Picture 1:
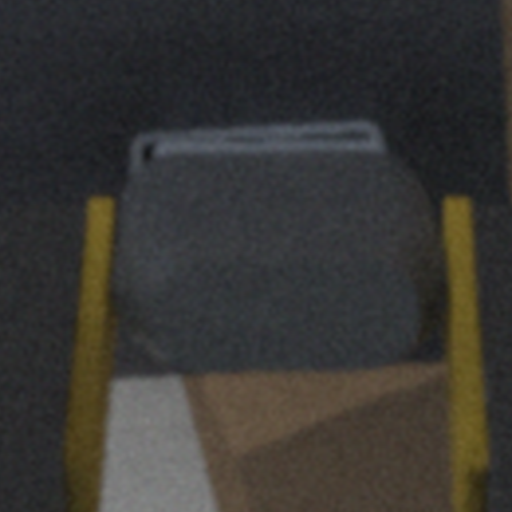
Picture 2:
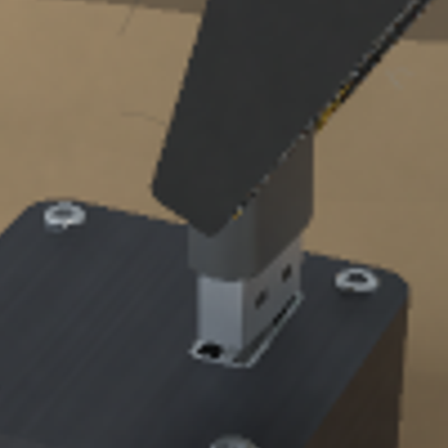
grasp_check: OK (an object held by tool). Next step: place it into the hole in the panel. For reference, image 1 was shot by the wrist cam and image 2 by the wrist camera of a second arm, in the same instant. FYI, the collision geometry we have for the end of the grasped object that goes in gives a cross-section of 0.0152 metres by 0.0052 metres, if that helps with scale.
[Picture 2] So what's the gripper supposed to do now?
Swing the object's rear end 3° closer to the camera, pivoting on its tip. Twist it 3° counterclockwise, as seen from its rear end. Shift the object 0.8 mm closer to the camera. Then guide it straight in.
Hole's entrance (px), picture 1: (258, 177)
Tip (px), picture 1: (269, 178)
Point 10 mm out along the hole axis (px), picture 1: (255, 223)
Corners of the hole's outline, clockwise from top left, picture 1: (140, 143), (371, 131), (375, 212), (145, 224)
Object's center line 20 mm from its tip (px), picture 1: (278, 260)
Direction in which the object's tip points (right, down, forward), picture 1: [-0.04, -0.04, 1.00]
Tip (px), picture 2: (250, 315)
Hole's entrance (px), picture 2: (247, 324)
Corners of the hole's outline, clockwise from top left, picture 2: (249, 284), (298, 295), (245, 365), (195, 353)
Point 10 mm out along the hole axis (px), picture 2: (251, 242)
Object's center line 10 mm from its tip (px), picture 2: (251, 230)
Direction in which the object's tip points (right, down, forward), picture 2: [0.05, 0.88, 0.47]
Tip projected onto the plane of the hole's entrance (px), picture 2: (249, 320)
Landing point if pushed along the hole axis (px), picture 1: (270, 176)

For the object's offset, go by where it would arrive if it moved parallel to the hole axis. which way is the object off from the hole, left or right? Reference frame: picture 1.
right

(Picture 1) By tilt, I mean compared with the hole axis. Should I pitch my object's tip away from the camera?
No.

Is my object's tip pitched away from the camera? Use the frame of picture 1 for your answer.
Yes.
